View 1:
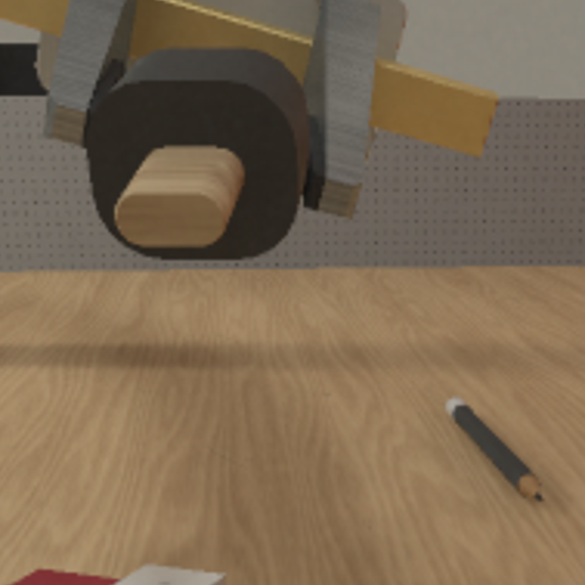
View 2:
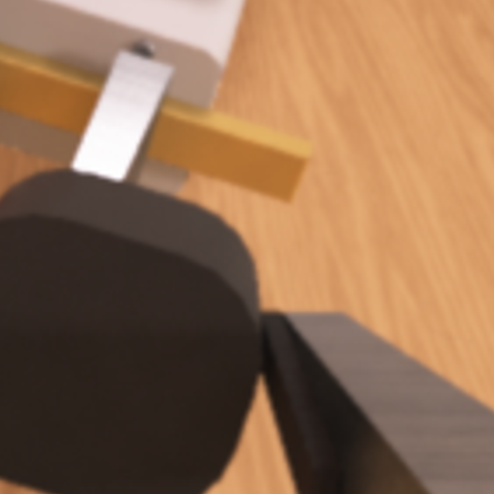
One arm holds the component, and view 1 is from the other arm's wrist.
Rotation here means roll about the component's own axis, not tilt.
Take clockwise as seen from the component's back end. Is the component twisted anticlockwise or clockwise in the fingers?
clockwise
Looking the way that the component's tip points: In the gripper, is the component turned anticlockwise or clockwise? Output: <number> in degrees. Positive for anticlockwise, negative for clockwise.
-17
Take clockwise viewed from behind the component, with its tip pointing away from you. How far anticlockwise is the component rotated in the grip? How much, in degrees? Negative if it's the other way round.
-17
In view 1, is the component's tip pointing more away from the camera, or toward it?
toward
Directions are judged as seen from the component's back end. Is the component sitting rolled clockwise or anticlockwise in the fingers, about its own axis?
clockwise
